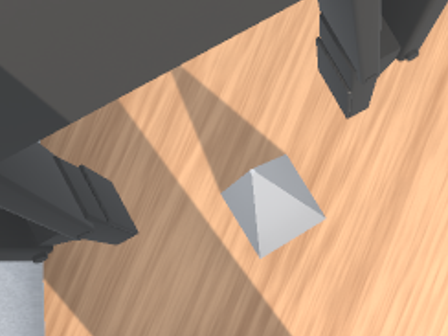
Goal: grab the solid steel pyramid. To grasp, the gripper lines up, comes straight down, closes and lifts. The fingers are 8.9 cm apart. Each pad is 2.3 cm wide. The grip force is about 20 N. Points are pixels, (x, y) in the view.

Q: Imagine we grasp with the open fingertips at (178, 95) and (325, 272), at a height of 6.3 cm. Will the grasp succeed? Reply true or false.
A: true
